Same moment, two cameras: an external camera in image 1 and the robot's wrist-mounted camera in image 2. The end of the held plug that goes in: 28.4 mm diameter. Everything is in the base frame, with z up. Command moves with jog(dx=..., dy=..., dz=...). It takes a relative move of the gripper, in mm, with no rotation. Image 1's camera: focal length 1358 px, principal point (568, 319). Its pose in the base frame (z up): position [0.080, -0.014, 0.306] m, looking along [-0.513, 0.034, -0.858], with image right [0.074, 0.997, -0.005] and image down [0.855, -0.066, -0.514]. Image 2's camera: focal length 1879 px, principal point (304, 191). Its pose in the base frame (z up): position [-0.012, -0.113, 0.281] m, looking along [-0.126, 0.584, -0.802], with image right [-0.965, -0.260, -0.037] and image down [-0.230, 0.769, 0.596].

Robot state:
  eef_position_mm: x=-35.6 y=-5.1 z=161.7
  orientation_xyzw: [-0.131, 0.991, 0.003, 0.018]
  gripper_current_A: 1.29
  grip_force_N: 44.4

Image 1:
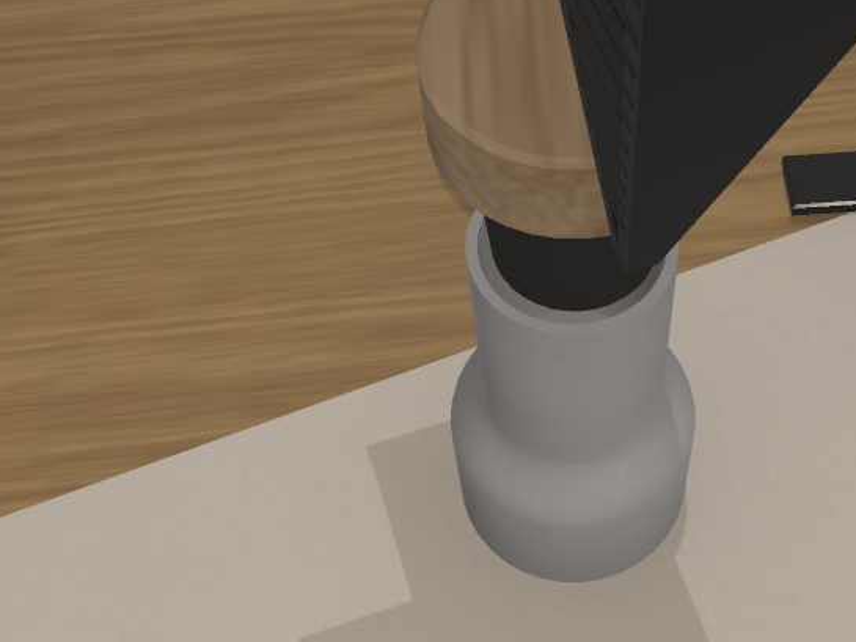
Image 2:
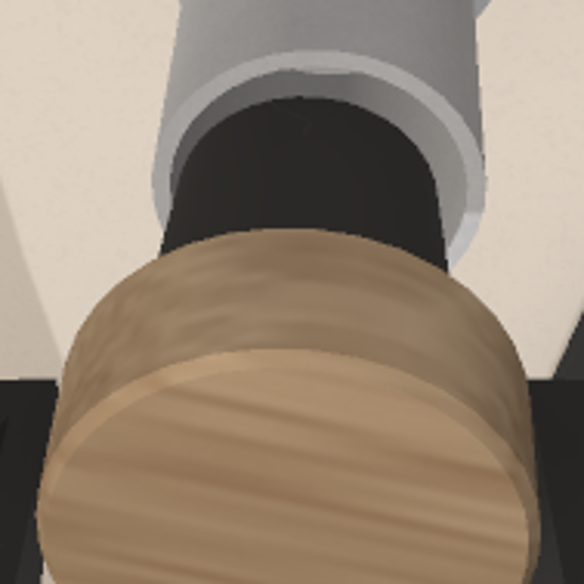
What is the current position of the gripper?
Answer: x=-35.6 y=-5.1 z=161.7
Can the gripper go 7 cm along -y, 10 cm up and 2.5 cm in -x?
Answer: jog(dx=-25.0, dy=-70.0, dz=100.0)
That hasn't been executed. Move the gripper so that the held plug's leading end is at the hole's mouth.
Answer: jog(dx=-1.0, dy=-0.3, dz=-2.1)
